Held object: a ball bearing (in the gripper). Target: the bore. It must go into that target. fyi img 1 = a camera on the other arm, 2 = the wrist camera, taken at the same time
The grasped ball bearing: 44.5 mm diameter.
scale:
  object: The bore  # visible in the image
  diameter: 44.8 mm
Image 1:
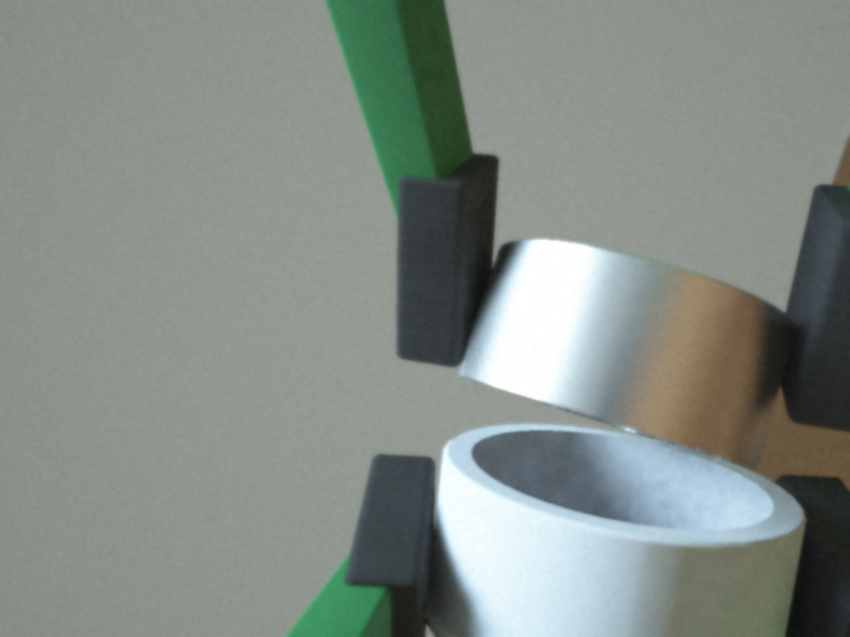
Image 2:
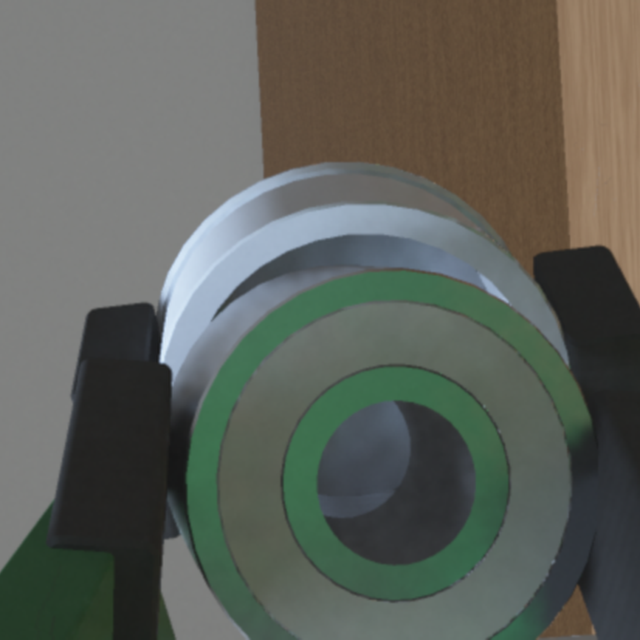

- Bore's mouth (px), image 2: [363, 404]
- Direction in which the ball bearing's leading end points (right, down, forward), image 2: [-0.08, 0.06, 0.99]
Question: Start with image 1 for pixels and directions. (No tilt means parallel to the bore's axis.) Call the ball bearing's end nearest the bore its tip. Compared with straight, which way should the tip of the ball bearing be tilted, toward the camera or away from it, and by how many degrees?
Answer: Away from the camera, 13°
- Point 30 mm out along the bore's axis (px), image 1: [645, 276]
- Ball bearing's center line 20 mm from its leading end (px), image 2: [394, 481]
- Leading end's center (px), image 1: [600, 420]
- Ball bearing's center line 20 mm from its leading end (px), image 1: [638, 294]
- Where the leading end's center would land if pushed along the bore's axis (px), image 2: [335, 422]
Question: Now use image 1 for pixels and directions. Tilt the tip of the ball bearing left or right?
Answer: Right
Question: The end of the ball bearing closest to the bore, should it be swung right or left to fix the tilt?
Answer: It should be swung right.
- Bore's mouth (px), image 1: [616, 471]
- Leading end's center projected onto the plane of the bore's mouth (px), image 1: [592, 471]
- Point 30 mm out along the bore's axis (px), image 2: [403, 509]
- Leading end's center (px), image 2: [342, 447]
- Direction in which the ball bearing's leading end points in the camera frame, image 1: [-0.31, 0.95, -0.07]
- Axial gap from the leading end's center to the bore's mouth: 8 mm
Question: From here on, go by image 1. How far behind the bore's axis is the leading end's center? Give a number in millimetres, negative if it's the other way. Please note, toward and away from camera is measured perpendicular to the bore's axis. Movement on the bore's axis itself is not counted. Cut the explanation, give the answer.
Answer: -3
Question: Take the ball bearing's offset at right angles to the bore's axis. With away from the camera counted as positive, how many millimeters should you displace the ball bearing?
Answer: 3 mm
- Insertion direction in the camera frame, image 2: [0.07, -0.17, 0.98]
